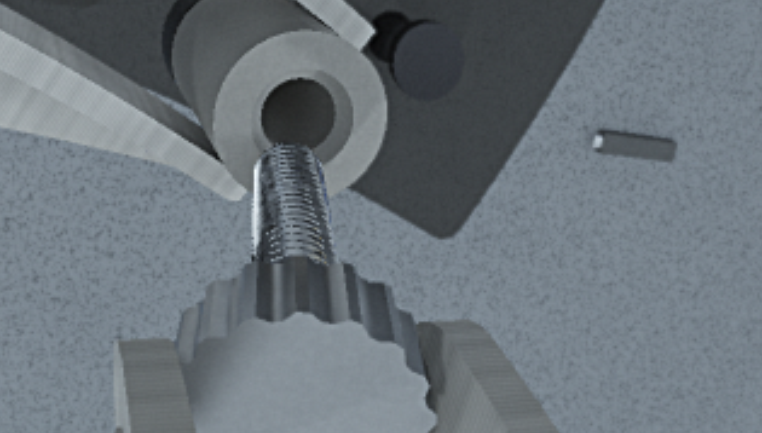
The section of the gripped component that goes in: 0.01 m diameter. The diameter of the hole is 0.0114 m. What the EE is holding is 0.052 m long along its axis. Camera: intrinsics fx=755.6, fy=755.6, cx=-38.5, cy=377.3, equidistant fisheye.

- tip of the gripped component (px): (289, 173)
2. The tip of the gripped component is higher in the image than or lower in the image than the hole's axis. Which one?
lower
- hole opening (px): (303, 121)
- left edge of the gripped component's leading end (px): (255, 165)
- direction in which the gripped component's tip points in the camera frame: [0.33, -0.63, 0.70]
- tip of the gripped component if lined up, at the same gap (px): (308, 126)
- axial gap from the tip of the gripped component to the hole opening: 2.1 mm
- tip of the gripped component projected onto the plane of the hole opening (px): (284, 166)
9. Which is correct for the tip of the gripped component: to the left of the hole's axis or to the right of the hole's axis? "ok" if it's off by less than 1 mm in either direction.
left
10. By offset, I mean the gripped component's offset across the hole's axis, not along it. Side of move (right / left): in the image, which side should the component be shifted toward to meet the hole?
Right
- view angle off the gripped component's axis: 23.9°
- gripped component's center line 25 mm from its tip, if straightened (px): (352, 267)
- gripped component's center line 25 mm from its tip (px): (294, 264)
